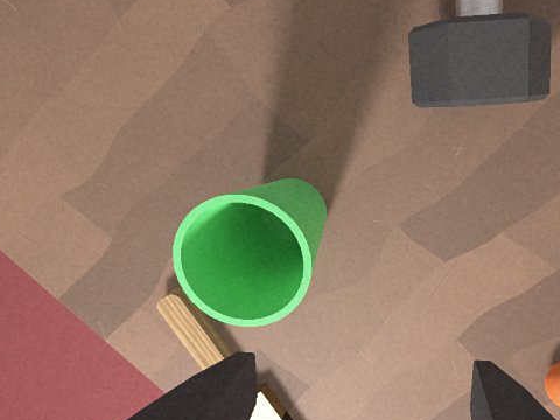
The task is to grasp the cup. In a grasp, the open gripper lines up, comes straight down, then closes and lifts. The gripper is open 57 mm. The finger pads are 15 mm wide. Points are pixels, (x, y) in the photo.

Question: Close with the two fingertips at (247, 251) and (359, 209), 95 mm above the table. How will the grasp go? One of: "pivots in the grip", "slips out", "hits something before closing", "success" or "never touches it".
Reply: success
